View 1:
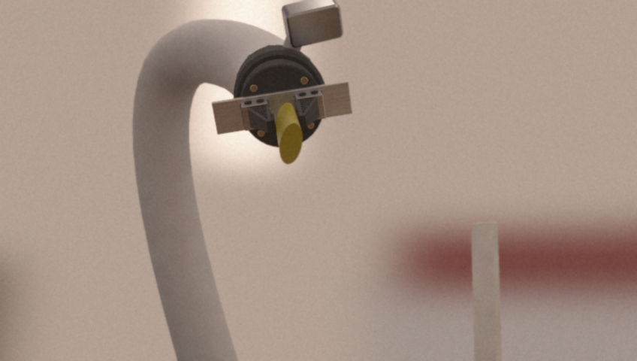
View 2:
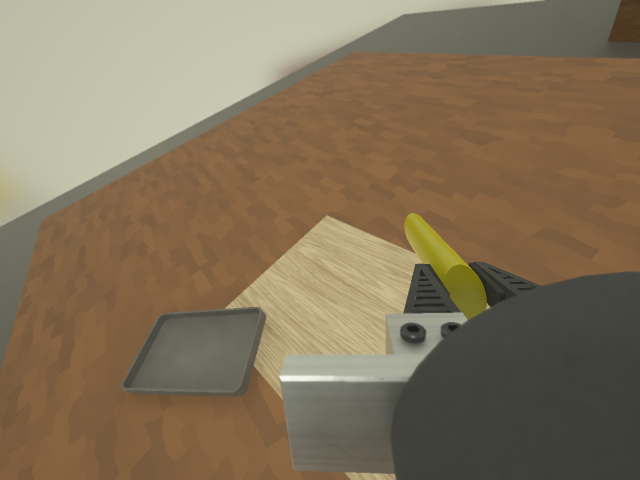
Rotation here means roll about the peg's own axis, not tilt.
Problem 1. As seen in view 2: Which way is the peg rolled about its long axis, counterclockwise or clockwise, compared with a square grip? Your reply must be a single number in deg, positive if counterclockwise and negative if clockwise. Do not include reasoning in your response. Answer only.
19.4

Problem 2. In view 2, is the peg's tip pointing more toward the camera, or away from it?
away
